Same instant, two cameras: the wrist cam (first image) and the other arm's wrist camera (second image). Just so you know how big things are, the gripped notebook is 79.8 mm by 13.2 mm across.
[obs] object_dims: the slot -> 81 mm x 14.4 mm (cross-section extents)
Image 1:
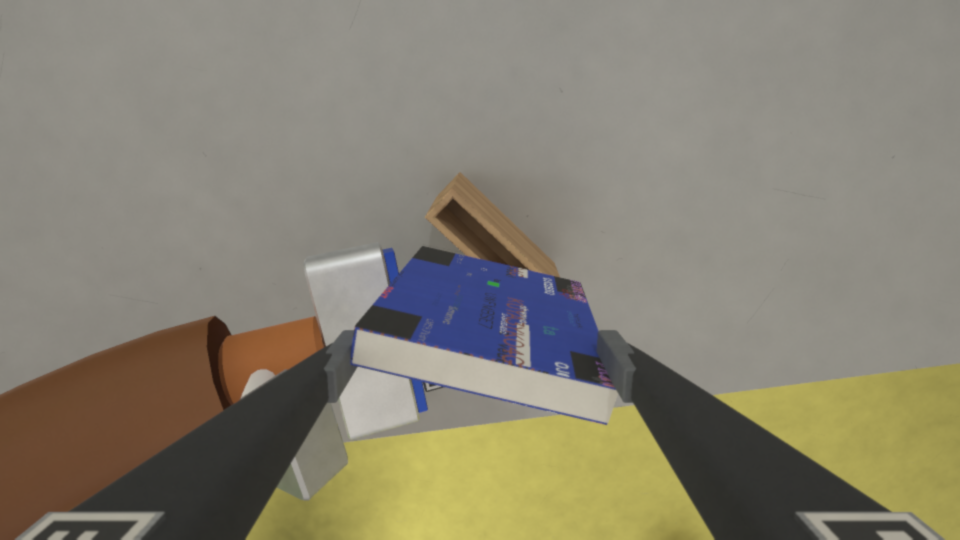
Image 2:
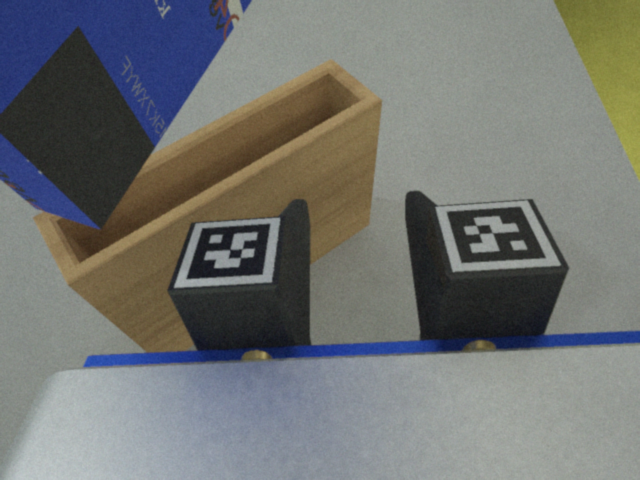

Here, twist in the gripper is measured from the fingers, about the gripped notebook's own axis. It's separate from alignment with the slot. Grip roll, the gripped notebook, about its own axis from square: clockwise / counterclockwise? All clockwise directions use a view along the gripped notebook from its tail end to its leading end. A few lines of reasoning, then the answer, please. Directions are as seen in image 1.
Across its leading end, its midline runs from (420, 258) to (576, 294)
Square in the fingers, that would run from (418, 274) to (579, 278)
So it's rolled about 12° clockwise
=> clockwise

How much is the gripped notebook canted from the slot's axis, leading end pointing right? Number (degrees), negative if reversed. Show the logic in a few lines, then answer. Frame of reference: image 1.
Leading end at (498, 276)
50 mm back along its center line: (492, 312)
If it were straight, that would be at (499, 318)
The difference has a component of 7.1 px left
At about 2.5 px/mm, that's 7.1 / 2.5 = 2.8 mm
Its tail end leans asin(2.8 / 50) = 3° that way, so its leading end points right
=> 3

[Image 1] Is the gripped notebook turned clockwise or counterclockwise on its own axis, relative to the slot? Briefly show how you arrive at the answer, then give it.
Across its leading end, its midline runs from (420, 258) to (576, 294)
Matched to the slot, that would run from (439, 220) to (554, 329)
So it's rolled about 32° counterclockwise
=> counterclockwise

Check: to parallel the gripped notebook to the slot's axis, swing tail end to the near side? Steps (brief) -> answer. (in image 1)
If it were straight, the gripped notebook would be seen about 20° from end-on
It's seen about 17° from end-on
Its tail end leans 20 - 17 = 3° to the near side, so its leading end points to the far side
=> no
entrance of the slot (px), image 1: (497, 258)
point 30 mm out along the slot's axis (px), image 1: (498, 276)
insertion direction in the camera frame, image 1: [0.02, -0.33, 0.94]
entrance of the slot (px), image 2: (219, 153)
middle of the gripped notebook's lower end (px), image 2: (185, 53)
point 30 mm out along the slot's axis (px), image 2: (185, 49)
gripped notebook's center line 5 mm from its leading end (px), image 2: (176, 30)
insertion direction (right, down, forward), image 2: [0.03, 0.51, 0.86]
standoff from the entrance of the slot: 29.1 mm
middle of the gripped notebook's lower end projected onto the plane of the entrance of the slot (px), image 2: (218, 153)
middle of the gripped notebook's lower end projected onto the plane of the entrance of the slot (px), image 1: (497, 258)
